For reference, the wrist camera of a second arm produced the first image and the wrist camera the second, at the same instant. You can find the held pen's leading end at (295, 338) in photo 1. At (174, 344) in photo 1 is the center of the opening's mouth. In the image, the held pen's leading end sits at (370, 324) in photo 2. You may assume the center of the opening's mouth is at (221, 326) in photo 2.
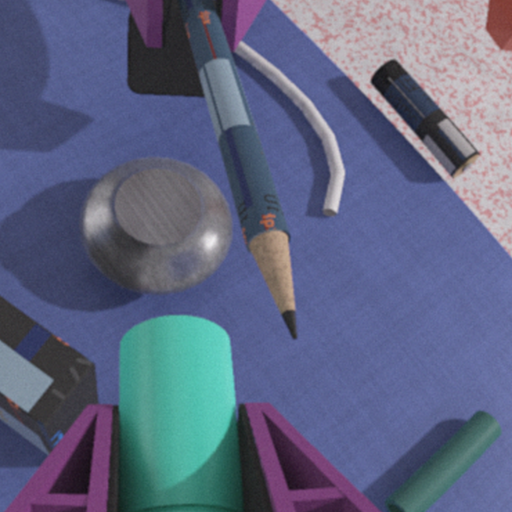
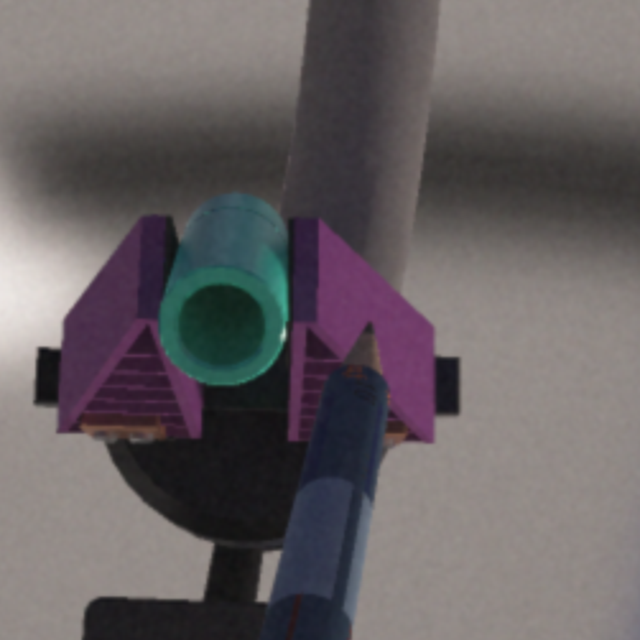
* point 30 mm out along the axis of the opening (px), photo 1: (169, 209)
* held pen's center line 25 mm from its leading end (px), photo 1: (261, 219)
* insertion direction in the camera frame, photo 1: [0.00, 0.69, -0.72]
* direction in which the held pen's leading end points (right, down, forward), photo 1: [0.13, 0.76, -0.64]
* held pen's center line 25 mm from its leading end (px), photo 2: (352, 415)
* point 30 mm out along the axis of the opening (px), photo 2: (206, 414)
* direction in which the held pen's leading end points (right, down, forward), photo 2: [0.20, -0.39, 0.90]
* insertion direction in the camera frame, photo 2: [0.08, -0.29, 0.95]
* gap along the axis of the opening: 1.5 mm
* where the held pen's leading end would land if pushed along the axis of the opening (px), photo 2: (369, 320)
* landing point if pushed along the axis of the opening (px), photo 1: (296, 345)
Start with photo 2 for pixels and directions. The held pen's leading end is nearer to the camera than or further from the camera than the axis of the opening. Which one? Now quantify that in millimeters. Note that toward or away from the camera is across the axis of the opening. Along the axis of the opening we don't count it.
1.2 mm nearer
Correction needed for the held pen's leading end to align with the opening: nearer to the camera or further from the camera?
further
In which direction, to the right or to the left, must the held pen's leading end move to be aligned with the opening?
left
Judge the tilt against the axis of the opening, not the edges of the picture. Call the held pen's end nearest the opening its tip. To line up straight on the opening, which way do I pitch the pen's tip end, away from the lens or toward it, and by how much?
Away from the lens, 6°
